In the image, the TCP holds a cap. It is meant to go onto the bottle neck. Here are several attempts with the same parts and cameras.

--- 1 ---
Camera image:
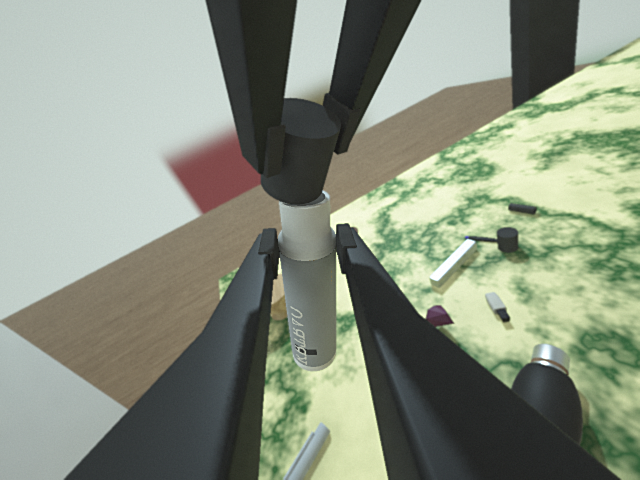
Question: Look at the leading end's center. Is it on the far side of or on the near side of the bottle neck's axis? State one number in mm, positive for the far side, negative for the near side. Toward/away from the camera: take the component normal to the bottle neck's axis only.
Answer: 3.4
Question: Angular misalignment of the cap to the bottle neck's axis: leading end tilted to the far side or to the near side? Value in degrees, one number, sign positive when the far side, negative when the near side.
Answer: 21
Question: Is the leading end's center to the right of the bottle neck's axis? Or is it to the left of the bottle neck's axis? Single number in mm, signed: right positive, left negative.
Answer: -4.1
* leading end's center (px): (292, 182)
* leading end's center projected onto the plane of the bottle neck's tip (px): (293, 194)

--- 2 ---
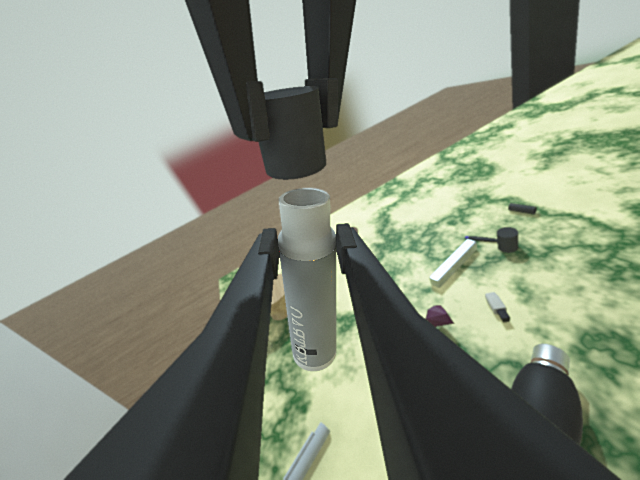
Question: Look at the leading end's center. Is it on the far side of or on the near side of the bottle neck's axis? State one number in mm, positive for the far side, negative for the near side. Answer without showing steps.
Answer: 8.8
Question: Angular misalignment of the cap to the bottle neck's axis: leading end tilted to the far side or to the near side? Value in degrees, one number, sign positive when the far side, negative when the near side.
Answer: 4
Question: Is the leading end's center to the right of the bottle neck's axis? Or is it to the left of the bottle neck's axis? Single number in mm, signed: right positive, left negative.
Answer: -2.2
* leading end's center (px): (296, 167)
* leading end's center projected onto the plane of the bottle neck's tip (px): (298, 188)

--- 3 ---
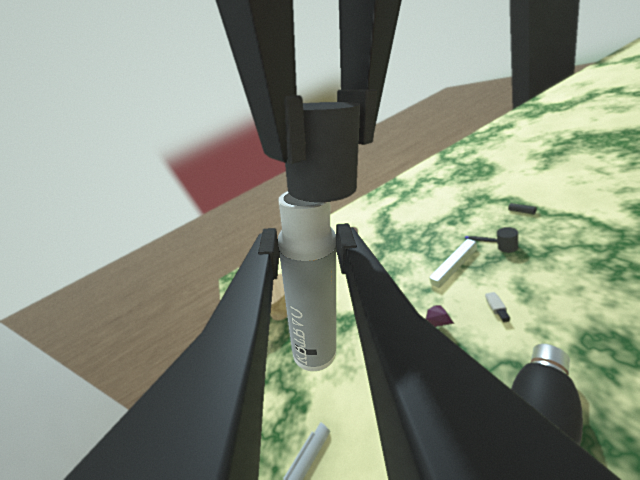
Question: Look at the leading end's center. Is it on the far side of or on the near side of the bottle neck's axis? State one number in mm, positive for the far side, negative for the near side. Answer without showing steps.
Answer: -6.4
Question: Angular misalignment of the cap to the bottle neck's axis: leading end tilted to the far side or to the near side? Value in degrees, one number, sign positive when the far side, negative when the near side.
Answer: 0
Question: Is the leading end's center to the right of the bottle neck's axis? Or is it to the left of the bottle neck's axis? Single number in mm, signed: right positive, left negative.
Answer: 6.4
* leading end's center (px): (322, 188)
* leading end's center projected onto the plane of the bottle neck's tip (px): (322, 203)

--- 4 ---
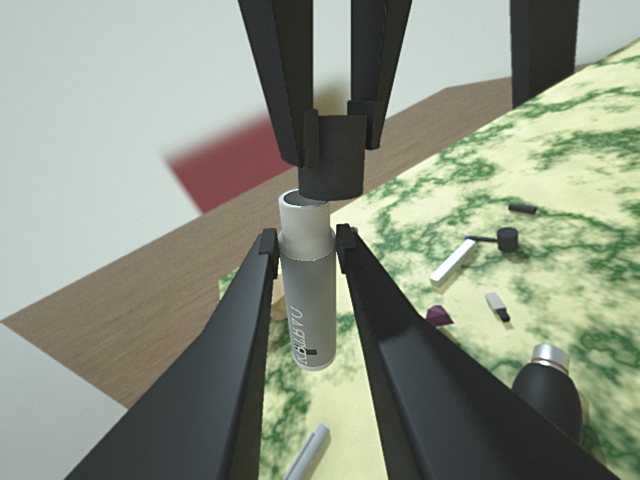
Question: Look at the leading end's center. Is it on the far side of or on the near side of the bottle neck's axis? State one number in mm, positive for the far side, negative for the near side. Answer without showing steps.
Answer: -0.4
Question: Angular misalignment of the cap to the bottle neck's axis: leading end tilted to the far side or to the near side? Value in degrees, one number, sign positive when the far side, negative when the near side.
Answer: -8
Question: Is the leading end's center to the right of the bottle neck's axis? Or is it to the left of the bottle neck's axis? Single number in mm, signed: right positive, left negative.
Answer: 9.8
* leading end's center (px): (330, 192)
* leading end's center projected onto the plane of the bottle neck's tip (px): (330, 196)

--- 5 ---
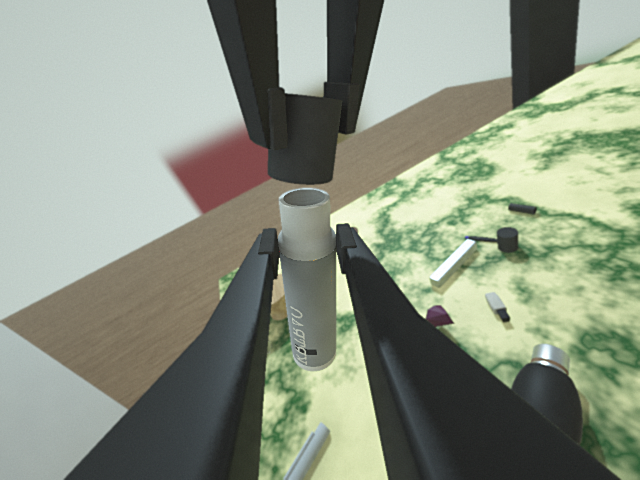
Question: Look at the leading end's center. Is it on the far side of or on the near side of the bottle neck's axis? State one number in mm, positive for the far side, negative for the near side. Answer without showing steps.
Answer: 1.4
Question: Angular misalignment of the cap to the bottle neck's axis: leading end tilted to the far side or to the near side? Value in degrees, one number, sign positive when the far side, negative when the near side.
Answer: -5
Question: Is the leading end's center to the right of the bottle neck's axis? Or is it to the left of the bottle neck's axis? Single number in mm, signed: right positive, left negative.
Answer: -1.0
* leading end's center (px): (300, 176)
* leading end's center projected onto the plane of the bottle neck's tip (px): (301, 195)

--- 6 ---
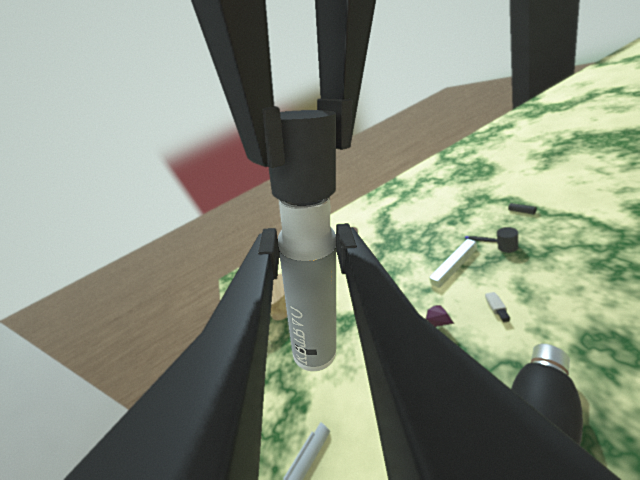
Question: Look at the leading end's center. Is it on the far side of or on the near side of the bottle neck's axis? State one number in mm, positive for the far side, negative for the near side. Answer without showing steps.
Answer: 0.0
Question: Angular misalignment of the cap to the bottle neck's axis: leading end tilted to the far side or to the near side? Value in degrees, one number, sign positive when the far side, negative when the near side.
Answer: 0
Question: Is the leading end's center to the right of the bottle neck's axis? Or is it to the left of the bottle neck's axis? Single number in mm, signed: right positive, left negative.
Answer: 0.0
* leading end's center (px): (303, 190)
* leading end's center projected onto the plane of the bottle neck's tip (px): (304, 197)

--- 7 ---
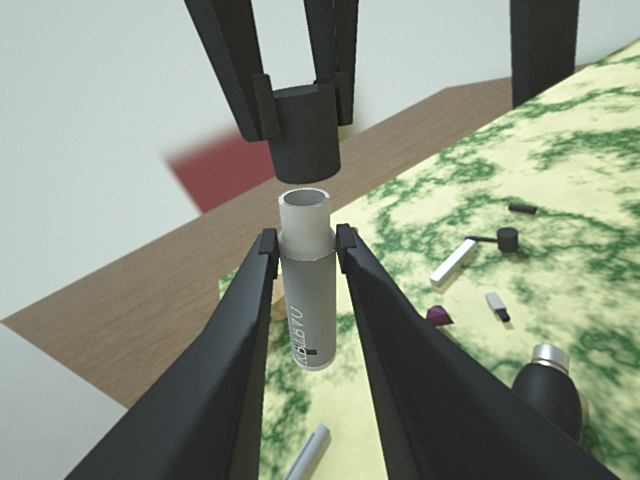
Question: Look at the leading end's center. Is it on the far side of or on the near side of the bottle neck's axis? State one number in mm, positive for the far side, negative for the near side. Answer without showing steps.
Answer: 1.1
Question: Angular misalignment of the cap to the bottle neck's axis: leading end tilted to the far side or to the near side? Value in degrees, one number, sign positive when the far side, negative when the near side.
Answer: 4
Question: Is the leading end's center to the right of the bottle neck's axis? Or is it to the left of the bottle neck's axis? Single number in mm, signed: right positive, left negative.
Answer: 2.0
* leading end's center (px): (308, 170)
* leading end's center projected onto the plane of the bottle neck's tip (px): (309, 195)

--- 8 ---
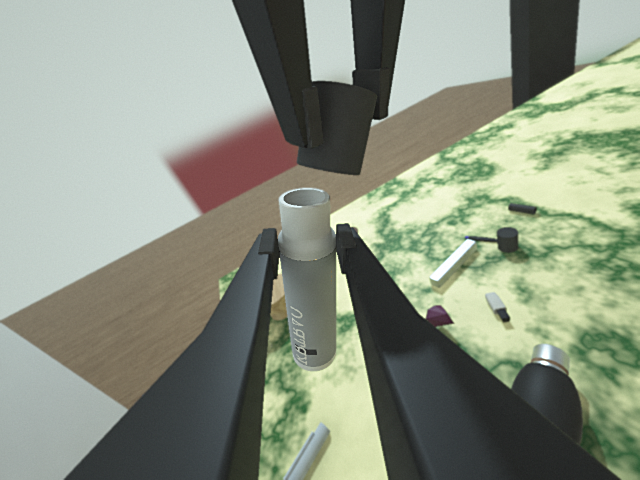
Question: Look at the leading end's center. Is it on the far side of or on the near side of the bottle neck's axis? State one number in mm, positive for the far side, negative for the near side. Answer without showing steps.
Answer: 2.7
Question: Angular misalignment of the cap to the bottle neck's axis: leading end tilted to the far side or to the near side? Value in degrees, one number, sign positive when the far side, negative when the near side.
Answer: -12
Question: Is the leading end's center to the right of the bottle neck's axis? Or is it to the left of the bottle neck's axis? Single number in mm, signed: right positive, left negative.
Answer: 9.2
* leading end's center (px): (328, 168)
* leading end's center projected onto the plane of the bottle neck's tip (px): (328, 193)
